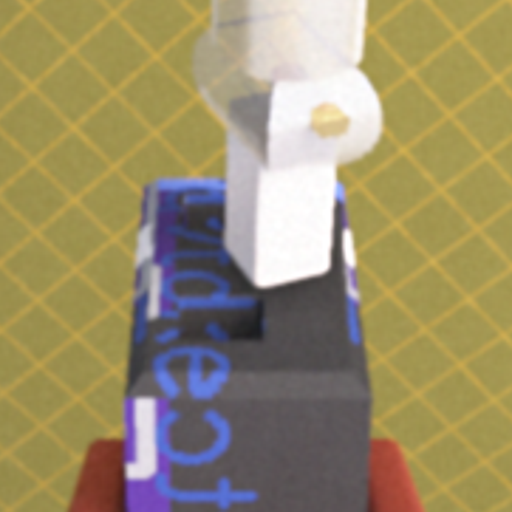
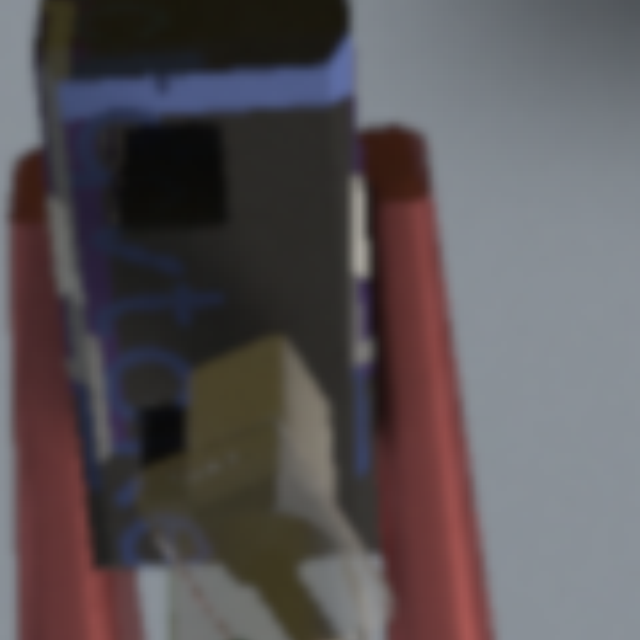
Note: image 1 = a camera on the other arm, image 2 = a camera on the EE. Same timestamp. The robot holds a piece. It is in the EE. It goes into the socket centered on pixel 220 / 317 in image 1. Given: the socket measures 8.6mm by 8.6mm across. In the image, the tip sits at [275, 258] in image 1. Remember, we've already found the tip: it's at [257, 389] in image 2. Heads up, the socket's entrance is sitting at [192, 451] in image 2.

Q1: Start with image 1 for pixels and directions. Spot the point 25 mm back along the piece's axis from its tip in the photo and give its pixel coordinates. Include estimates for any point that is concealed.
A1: [286, 39]
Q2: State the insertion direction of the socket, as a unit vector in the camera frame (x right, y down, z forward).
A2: [0.00, 0.86, 0.50]
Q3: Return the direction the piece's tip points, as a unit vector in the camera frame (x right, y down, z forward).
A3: [-0.02, 0.81, 0.59]
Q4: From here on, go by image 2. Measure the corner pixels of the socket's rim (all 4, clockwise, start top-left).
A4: [132, 407], [242, 400], [250, 494], [142, 500]
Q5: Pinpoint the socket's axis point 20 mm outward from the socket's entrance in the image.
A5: [187, 592]
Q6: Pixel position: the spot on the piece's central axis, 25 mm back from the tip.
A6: [267, 598]
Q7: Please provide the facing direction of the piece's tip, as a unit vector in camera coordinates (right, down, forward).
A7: [-0.03, -0.64, 0.77]
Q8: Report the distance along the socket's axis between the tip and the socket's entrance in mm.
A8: 3.0 mm
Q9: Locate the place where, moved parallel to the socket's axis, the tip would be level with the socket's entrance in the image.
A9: [257, 370]
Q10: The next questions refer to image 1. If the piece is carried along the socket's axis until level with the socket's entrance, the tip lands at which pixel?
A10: [275, 283]
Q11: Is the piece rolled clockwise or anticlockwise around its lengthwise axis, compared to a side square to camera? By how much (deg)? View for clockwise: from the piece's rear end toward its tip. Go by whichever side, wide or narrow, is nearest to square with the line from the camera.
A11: Anticlockwise, 27°
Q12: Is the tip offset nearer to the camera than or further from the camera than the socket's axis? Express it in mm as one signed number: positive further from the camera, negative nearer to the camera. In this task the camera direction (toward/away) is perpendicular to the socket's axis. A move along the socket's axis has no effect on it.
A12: 7.0
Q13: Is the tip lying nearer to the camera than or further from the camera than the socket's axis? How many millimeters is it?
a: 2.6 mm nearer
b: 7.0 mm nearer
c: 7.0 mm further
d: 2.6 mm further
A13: c
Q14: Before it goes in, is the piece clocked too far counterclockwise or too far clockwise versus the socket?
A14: counterclockwise
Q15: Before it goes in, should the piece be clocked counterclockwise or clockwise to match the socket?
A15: clockwise
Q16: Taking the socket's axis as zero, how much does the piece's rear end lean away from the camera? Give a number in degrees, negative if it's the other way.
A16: -6
